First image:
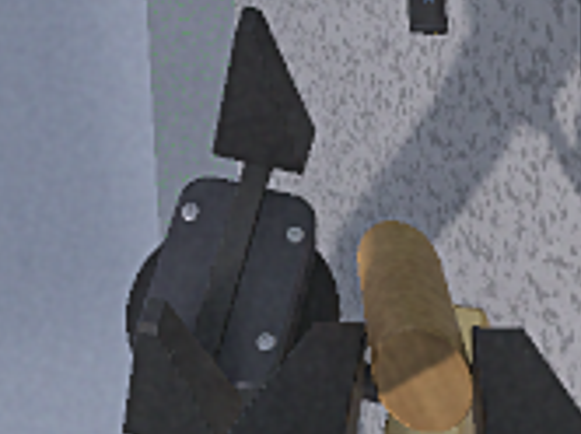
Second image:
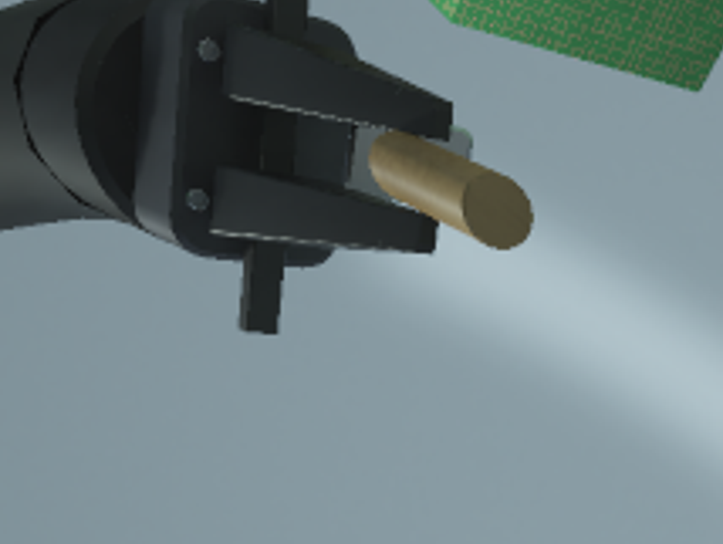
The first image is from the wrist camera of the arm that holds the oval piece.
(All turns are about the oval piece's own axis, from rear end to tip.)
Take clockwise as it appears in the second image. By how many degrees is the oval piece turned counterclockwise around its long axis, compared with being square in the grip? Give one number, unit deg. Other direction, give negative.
-26

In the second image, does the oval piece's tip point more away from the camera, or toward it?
Toward

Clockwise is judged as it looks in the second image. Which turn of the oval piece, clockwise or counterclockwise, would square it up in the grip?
Counterclockwise

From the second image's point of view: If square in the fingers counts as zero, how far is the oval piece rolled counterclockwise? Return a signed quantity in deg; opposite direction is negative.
-26

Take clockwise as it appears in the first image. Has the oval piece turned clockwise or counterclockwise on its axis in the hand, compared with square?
Counterclockwise
